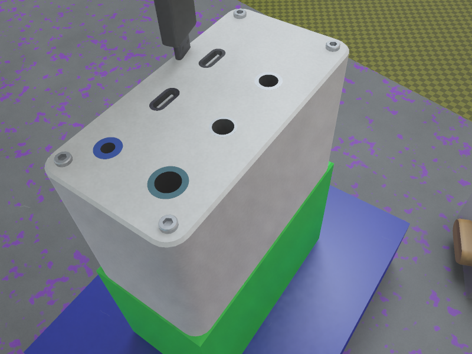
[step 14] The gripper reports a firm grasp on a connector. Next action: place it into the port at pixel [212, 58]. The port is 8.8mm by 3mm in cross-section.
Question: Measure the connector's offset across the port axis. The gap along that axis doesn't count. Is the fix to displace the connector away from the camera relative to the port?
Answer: No
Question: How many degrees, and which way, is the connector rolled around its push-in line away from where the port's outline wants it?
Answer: 15° counterclockwise.
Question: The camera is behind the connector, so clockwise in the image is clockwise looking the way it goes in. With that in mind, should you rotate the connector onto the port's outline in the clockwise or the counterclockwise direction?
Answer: Rotate it in the clockwise direction.
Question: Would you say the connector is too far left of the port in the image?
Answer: Yes
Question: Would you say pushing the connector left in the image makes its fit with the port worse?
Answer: Yes
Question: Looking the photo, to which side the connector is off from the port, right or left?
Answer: Left
